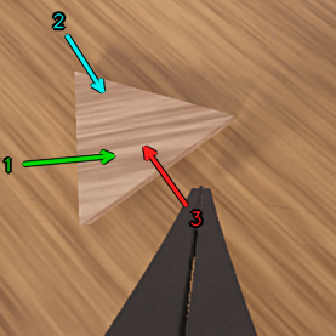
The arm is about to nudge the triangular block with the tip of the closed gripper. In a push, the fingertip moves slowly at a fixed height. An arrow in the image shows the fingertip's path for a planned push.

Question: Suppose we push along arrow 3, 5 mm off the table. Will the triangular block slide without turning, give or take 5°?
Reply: Yes.
